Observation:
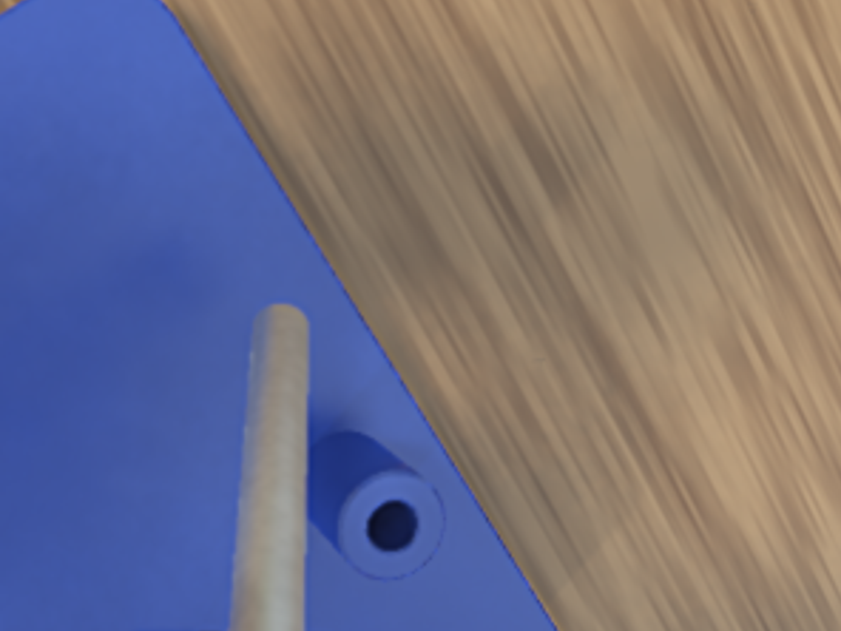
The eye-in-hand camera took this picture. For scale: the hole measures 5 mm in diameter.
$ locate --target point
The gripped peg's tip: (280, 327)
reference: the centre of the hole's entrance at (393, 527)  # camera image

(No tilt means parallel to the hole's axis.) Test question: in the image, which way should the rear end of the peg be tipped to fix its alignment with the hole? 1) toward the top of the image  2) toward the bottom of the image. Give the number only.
1

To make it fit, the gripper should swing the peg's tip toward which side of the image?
Left

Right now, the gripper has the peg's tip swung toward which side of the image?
Right

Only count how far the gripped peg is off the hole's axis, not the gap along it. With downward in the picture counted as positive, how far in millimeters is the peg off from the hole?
-20.8 mm

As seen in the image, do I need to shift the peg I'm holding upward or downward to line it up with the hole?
downward
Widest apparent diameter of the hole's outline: 54 px
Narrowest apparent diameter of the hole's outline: 48 px
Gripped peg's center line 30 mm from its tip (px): (268, 584)
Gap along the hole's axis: 4.8 mm
